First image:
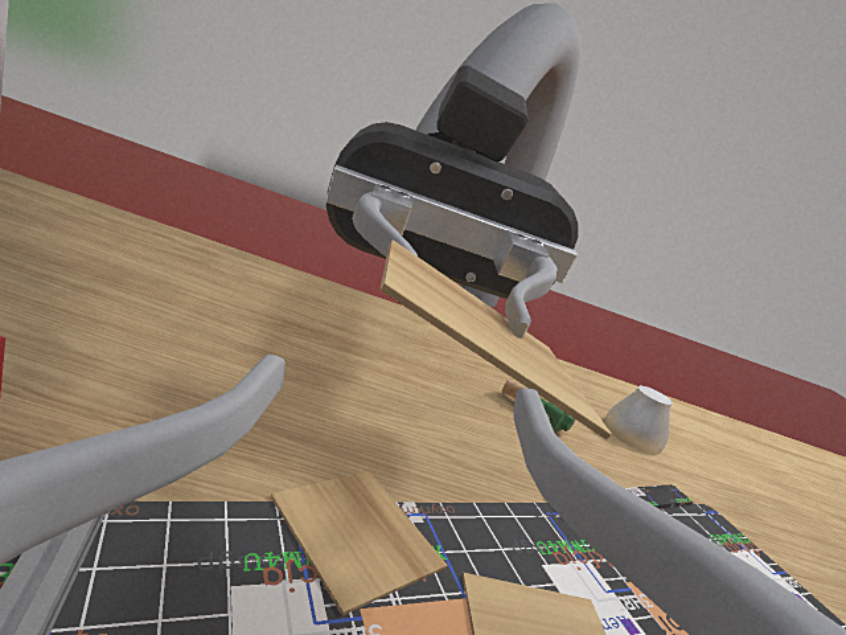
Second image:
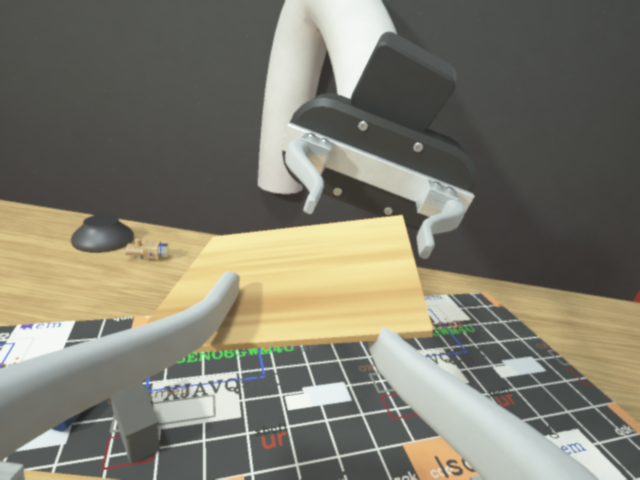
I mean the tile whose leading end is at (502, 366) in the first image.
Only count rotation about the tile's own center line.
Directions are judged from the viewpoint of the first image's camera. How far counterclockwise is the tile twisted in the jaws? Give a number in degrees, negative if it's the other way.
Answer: -15.7
